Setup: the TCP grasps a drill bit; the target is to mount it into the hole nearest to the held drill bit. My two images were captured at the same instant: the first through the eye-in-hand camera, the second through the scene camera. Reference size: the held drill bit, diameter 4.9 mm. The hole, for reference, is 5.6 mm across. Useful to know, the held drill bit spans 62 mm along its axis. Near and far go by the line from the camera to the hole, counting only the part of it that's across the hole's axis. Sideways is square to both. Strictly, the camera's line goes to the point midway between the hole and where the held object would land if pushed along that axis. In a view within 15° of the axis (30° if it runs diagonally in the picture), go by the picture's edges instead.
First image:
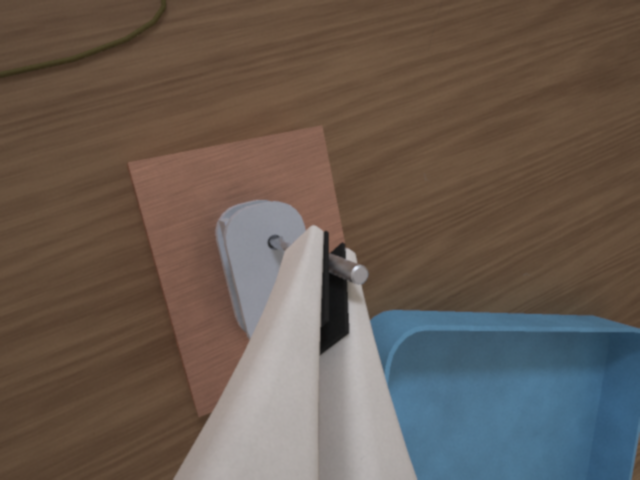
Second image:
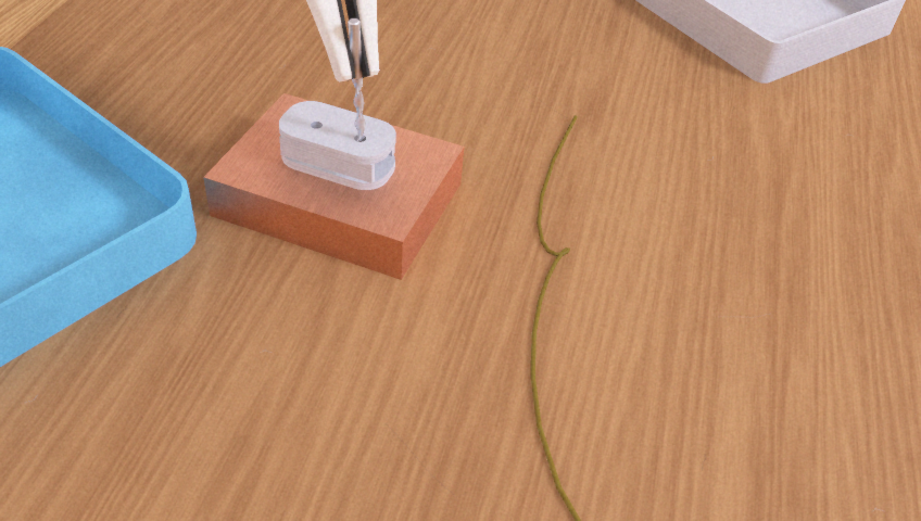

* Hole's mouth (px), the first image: (274, 242)
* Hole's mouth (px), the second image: (360, 138)
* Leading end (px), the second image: (360, 138)
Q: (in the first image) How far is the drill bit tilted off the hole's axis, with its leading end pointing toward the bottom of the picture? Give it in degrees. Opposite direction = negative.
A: -0.6
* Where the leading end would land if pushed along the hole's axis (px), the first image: (275, 240)
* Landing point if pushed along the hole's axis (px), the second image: (360, 139)
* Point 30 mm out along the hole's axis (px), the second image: (359, 83)
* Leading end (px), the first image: (275, 240)
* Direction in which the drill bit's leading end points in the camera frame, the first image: [-0.42, -0.14, 0.90]
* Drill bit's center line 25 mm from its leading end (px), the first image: (302, 251)
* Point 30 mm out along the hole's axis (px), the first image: (304, 253)
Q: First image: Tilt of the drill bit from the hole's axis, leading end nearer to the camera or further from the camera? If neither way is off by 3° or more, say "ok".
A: ok
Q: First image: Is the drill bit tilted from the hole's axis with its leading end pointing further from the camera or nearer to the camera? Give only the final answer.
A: Nearer
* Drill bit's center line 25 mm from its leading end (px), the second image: (358, 93)
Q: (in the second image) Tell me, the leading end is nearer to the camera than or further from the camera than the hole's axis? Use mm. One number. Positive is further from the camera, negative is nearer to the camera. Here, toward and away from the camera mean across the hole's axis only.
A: -1
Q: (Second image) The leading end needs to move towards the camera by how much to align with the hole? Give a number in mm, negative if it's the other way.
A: -1
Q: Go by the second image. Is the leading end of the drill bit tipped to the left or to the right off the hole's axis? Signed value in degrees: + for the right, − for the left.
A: 2.3
